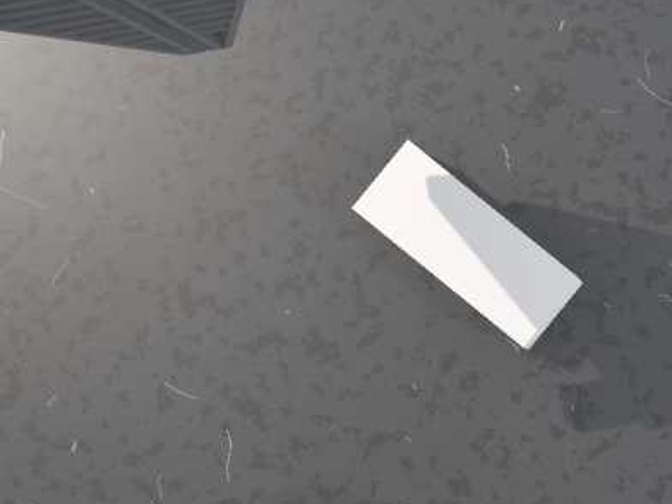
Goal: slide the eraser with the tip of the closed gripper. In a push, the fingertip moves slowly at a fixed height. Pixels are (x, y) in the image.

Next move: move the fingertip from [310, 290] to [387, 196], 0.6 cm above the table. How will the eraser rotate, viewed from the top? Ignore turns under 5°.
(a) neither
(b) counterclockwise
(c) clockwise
c
